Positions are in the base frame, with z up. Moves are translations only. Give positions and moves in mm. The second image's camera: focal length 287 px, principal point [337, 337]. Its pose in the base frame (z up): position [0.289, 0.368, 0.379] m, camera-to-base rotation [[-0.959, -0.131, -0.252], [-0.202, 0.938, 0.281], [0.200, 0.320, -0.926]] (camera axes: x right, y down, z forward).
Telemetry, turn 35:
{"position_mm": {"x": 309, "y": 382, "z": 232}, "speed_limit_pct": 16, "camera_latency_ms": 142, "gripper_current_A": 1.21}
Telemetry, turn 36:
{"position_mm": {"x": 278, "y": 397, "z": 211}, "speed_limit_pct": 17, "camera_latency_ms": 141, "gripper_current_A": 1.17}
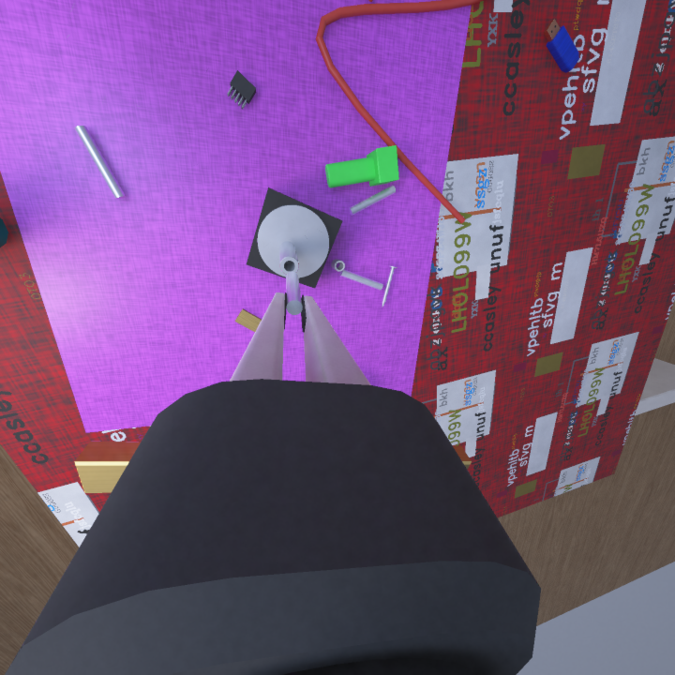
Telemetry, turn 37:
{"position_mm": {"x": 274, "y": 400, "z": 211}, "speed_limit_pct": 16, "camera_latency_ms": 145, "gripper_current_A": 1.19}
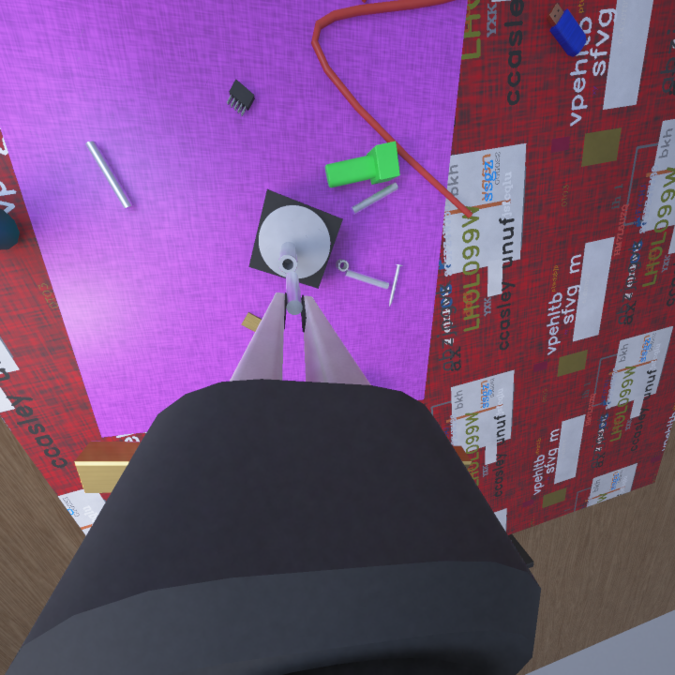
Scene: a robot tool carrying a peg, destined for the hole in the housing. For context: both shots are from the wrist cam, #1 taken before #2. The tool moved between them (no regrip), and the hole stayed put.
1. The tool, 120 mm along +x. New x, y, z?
{"x": 394, "y": 400, "z": 211}
